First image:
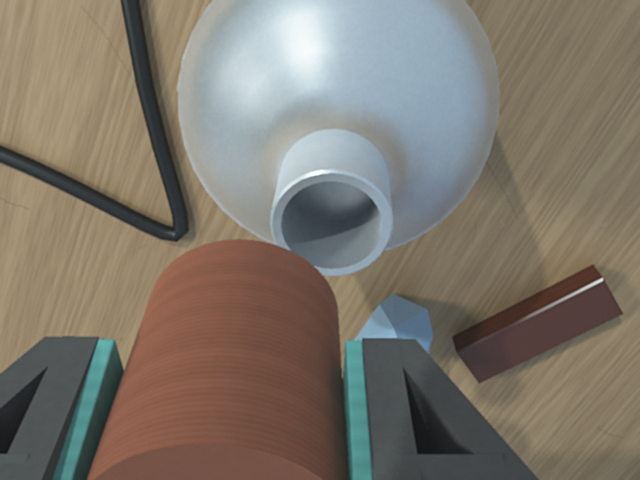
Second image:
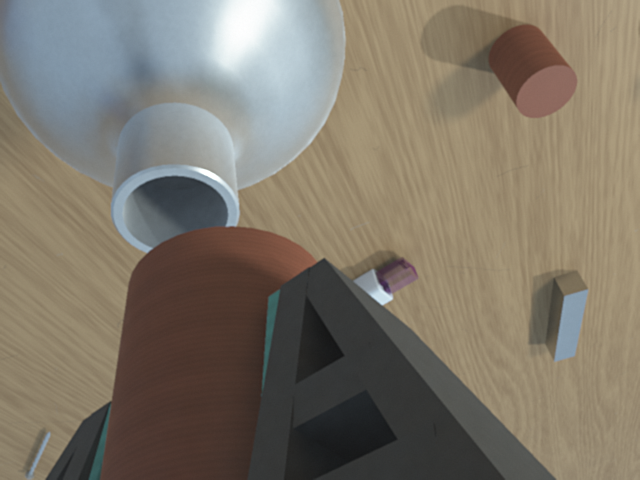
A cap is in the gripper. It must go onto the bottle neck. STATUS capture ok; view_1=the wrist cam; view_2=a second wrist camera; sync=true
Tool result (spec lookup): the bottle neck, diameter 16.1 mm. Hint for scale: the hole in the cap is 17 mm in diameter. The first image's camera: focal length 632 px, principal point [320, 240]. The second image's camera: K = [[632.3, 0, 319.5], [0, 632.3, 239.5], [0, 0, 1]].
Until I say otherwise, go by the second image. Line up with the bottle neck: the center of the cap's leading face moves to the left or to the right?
left

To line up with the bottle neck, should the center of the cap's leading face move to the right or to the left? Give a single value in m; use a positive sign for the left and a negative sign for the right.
0.006

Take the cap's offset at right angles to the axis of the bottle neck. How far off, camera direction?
7 mm too close to the camera.

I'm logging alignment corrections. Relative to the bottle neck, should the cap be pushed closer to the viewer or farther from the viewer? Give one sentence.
It should be pushed farther from the viewer.

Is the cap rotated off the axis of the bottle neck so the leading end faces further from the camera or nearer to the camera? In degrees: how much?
nearer, 1.4°
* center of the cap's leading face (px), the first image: [244, 316]
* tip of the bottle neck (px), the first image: [331, 226]
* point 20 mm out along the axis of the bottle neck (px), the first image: [326, 324]
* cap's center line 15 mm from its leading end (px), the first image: [229, 429]
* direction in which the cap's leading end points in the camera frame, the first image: [-0.01, -0.54, 0.84]
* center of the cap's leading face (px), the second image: [229, 293]
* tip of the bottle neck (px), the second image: [176, 216]
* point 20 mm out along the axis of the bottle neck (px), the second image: [175, 342]
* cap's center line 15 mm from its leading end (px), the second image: [229, 429]
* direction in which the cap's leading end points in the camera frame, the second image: [-0.10, -0.72, 0.69]
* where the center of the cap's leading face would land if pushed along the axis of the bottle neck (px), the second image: [220, 175]
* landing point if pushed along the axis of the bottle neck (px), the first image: [265, 225]
